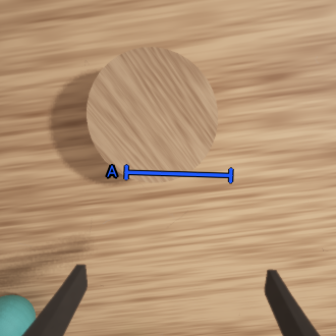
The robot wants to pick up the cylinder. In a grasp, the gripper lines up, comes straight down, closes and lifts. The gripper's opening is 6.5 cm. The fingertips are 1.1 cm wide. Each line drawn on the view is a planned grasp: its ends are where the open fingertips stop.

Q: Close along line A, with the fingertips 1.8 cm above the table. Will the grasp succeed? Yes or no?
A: No
